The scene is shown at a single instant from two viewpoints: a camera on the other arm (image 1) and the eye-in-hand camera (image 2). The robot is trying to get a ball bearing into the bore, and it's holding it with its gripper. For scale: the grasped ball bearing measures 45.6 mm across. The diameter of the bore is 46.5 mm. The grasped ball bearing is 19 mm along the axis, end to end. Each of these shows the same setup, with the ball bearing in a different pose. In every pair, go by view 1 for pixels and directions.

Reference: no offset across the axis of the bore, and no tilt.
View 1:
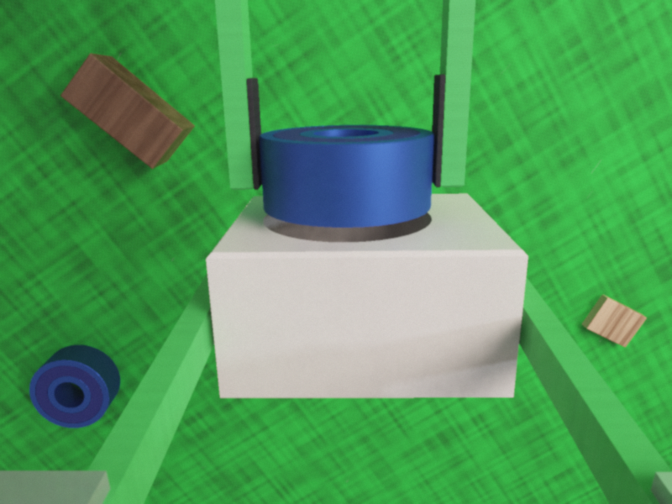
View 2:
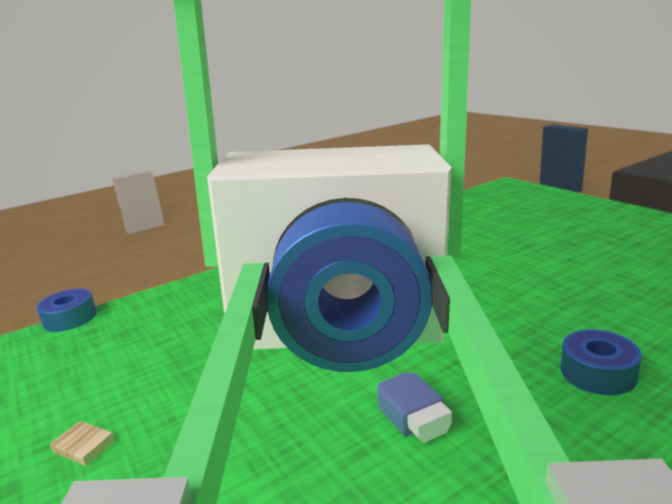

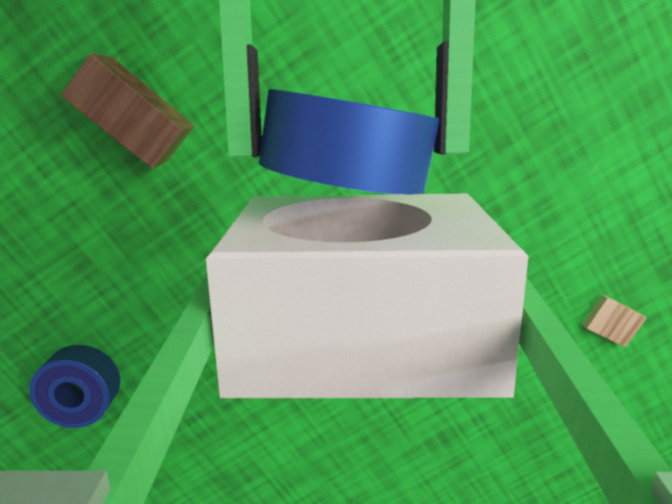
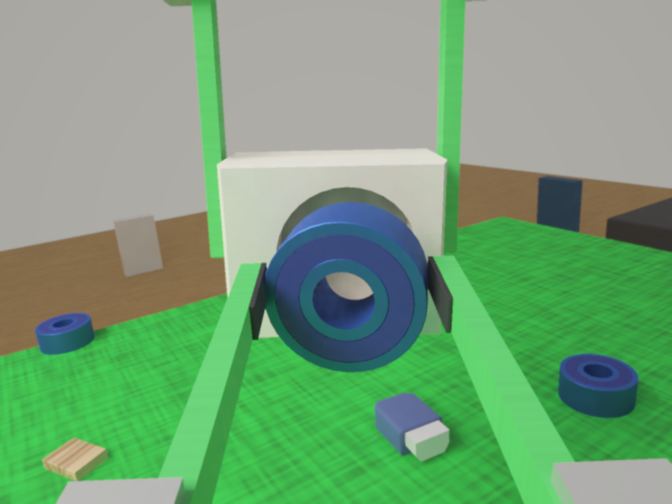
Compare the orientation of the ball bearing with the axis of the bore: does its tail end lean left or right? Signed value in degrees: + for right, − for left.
+11
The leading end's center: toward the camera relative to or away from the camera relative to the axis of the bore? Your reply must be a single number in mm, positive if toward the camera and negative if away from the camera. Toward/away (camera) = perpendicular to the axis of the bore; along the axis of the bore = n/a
-1.9
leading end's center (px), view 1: [341, 176]
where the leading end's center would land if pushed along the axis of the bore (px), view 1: [342, 215]

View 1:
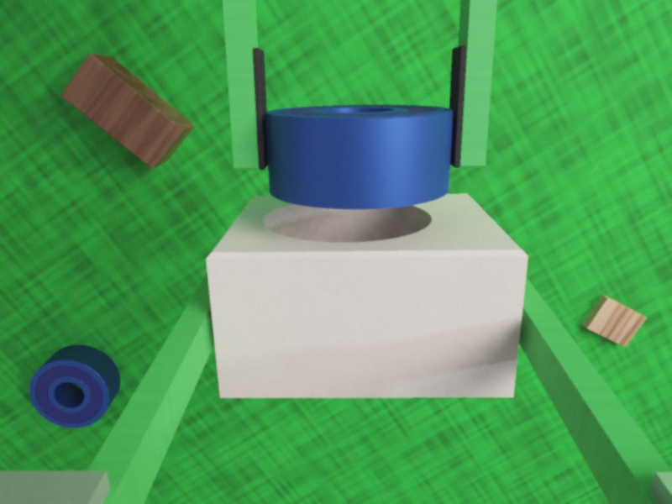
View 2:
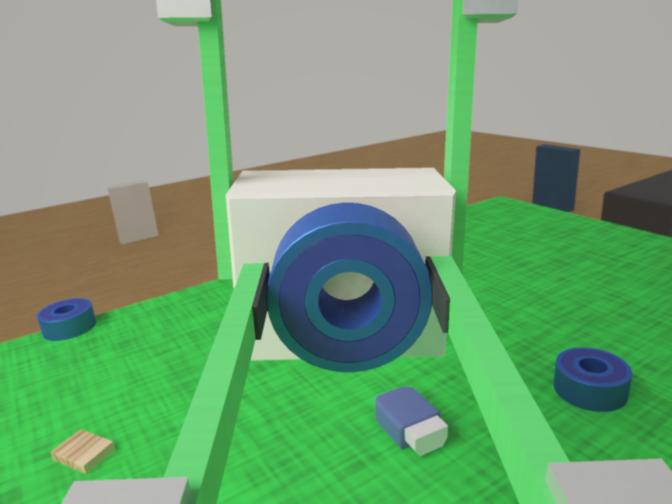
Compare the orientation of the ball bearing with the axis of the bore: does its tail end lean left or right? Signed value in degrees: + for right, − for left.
0
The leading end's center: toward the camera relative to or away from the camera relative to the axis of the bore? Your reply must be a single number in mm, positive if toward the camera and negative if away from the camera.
+7.9
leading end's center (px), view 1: [358, 187]
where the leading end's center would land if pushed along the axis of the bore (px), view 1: [358, 224]

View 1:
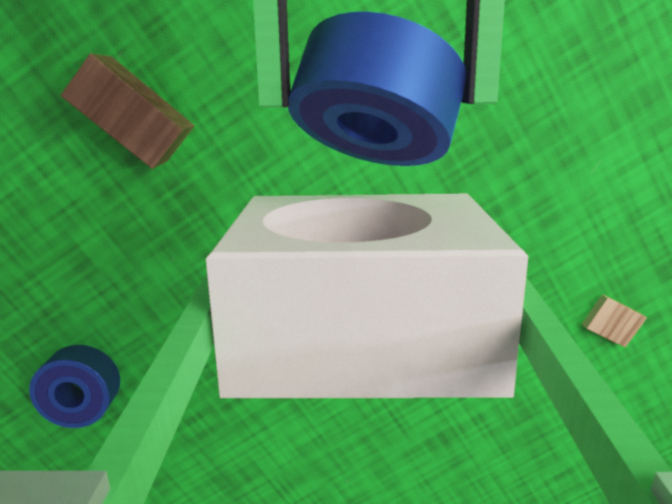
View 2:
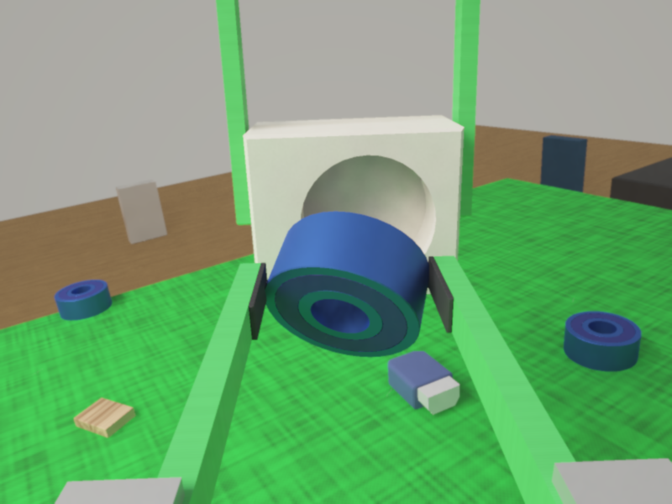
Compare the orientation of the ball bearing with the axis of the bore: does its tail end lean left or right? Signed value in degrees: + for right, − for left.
+16
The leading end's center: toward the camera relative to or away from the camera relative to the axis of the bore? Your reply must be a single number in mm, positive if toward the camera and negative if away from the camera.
-5.7
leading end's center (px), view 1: [367, 128]
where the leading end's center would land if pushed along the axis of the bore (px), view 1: [367, 211]

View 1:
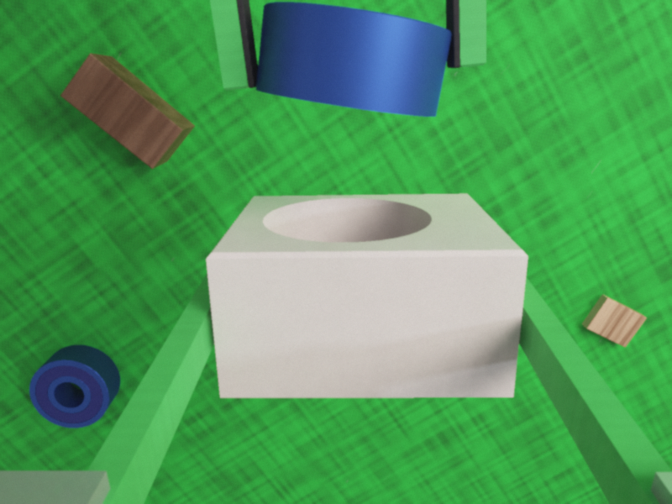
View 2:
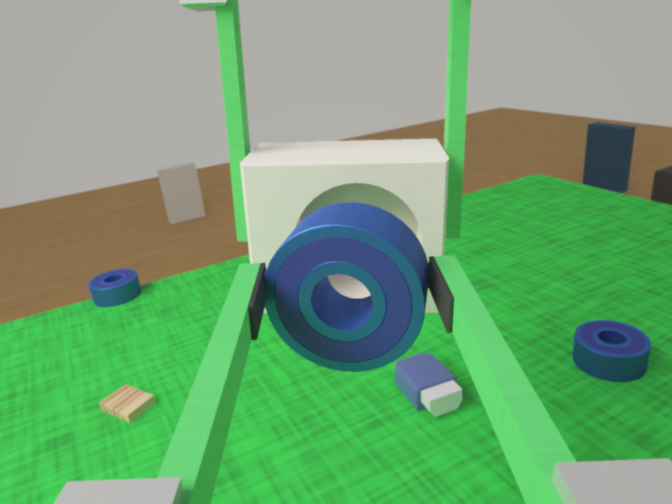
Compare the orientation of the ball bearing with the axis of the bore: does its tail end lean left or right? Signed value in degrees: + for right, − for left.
+9
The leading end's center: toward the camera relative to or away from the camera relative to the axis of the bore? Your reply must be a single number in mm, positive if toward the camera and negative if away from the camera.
+2.8
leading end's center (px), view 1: [346, 102]
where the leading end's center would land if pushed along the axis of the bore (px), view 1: [347, 219]

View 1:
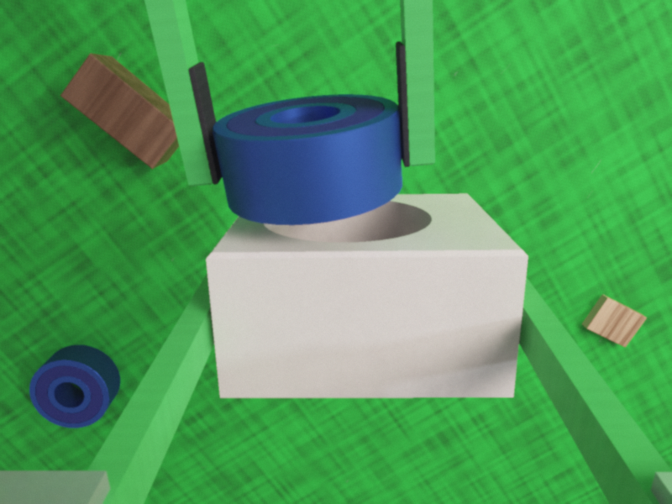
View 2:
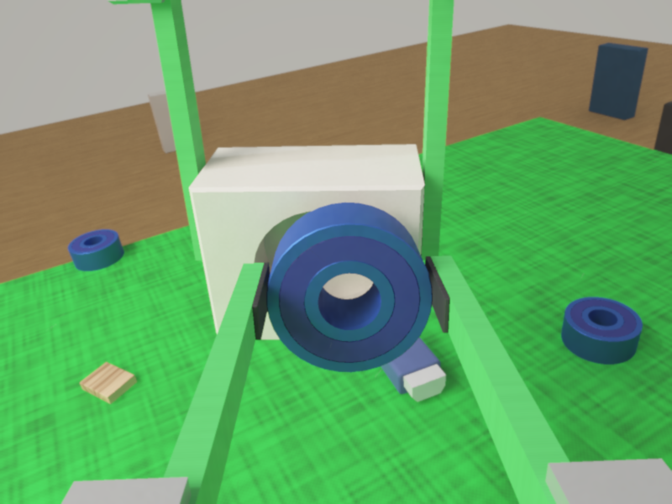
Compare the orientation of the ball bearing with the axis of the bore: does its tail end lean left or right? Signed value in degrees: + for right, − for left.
-5
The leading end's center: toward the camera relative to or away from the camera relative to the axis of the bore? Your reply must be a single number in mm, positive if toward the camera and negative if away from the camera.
+5.9
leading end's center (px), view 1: [314, 188]
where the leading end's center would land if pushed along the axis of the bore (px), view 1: [315, 223]
